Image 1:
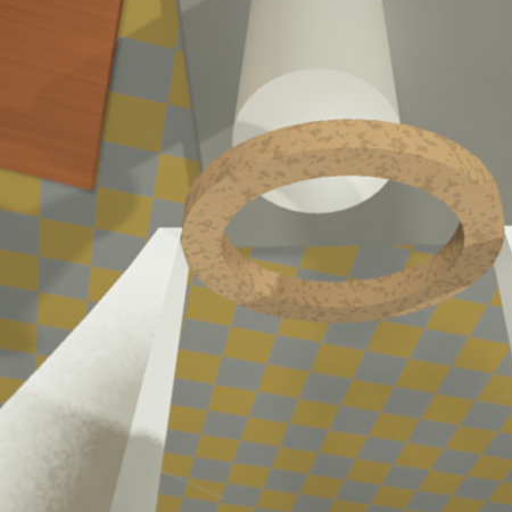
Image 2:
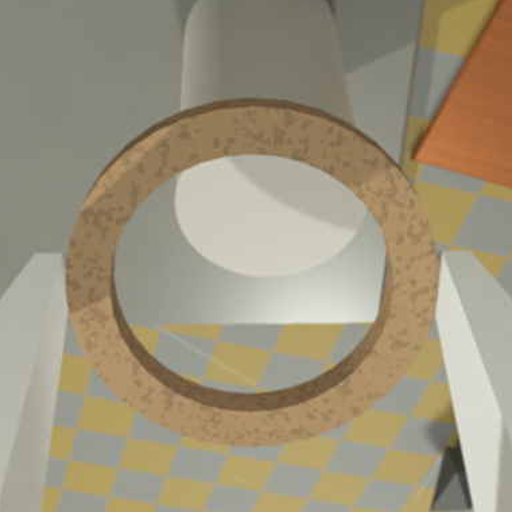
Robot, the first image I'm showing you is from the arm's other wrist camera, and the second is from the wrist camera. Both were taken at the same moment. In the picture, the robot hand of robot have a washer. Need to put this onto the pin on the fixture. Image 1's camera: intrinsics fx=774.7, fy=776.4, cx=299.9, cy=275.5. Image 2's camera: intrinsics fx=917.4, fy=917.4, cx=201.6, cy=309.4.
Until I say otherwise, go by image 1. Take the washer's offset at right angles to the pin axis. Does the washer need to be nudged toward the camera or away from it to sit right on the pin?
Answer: Toward it
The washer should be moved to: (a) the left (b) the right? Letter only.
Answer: a
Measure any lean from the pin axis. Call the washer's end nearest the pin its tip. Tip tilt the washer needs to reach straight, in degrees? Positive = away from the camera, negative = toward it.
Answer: +17°
